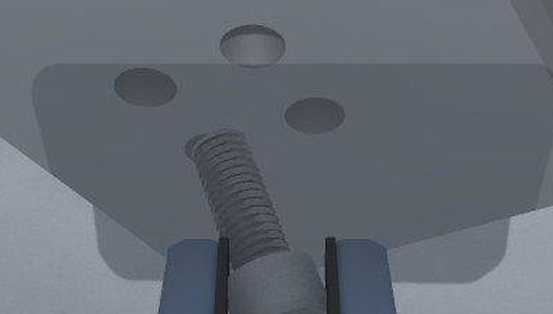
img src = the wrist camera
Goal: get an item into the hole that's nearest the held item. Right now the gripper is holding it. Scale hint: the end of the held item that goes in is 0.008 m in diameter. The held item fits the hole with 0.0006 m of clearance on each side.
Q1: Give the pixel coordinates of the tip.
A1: (218, 145)
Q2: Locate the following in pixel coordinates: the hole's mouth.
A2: (252, 47)
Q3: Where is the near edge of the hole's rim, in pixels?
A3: (253, 24)
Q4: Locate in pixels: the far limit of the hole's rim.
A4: (251, 68)
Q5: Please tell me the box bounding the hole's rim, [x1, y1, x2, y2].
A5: [219, 24, 285, 68]
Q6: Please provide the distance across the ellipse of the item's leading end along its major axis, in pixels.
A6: 57 px
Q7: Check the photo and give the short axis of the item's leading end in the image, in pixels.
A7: 31 px
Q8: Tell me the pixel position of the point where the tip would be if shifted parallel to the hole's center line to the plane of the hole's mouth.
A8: (221, 52)
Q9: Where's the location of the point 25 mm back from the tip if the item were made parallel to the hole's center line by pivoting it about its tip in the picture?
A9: (213, 312)
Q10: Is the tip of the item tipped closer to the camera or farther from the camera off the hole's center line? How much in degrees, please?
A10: 0°
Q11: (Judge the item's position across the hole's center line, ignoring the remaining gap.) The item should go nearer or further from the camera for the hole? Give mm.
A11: Nearer, 1.4 mm.
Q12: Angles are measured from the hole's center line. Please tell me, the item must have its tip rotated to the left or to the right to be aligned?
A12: To the right.
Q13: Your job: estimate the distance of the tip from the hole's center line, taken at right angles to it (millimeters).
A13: 4.6 mm
